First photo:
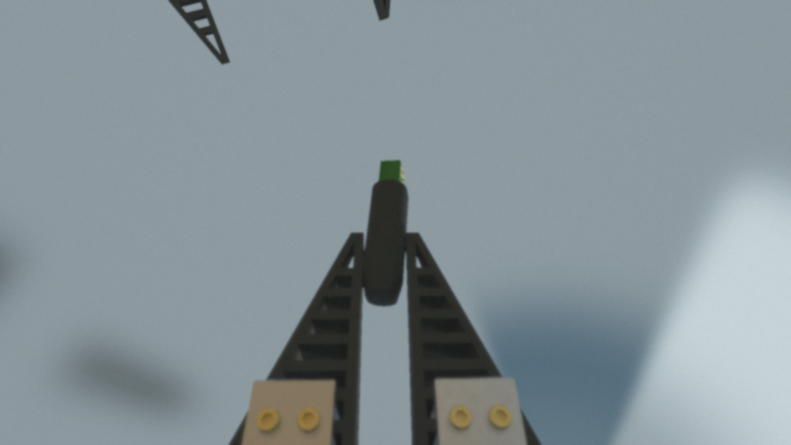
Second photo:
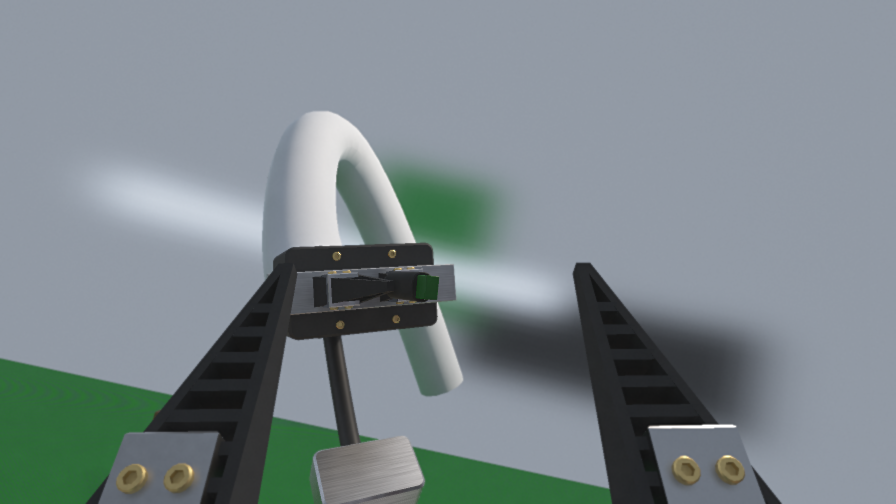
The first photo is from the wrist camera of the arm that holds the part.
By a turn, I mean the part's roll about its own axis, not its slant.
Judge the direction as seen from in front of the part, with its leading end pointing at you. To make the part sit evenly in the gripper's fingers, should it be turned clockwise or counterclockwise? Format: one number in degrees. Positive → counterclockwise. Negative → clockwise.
+9
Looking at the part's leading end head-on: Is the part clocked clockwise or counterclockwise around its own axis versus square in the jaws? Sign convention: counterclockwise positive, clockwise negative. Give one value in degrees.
-9
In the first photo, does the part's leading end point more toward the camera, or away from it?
away
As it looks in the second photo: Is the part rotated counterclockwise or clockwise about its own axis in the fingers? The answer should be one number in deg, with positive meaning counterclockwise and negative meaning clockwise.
-9
